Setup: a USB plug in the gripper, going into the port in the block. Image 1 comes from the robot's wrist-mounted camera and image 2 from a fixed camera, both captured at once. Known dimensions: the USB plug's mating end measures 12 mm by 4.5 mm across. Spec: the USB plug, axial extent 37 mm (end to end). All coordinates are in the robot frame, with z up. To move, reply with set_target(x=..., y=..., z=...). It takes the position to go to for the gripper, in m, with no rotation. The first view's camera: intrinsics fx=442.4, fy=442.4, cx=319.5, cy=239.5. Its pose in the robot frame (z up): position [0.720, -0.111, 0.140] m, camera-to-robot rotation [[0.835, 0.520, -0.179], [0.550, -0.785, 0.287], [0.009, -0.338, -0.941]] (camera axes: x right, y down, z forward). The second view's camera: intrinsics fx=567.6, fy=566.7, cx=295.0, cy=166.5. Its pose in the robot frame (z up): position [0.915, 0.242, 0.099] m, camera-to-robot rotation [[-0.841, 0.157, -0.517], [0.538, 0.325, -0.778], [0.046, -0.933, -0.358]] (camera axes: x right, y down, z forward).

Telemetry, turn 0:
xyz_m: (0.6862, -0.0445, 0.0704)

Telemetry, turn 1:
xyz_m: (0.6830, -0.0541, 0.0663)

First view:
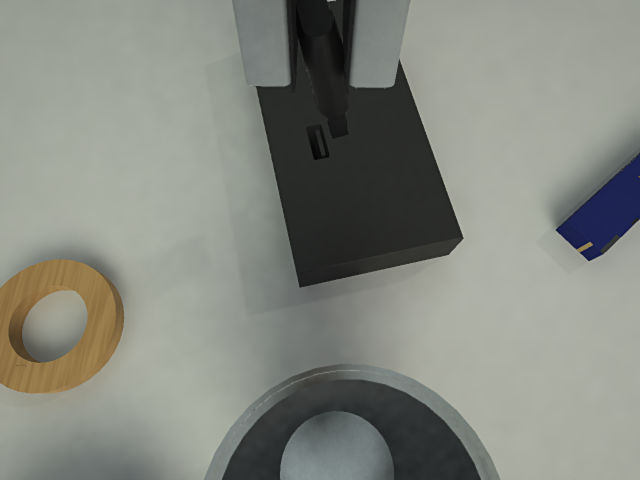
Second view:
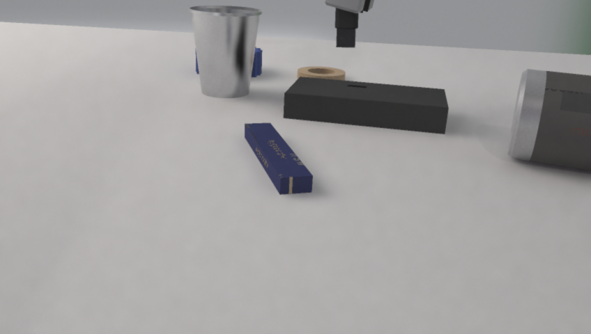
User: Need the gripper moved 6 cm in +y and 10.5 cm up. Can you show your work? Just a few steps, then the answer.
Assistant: Now at (0.6830, -0.0541, 0.0663)
Move by (0.0000, 0.0600, 0.1050)
x: 0.6830 + 0.0000 = 0.6830
y: -0.0541 + 0.0600 = 0.0059
z: 0.0663 + 0.1050 = 0.1713
So: set_target(x=0.6830, y=0.0059, z=0.1713)
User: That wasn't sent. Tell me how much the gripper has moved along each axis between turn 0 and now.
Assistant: (-0.0032, -0.0096, -0.0041)
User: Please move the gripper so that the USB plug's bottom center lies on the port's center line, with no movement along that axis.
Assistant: set_target(x=0.6746, y=-0.0494, z=0.0663)
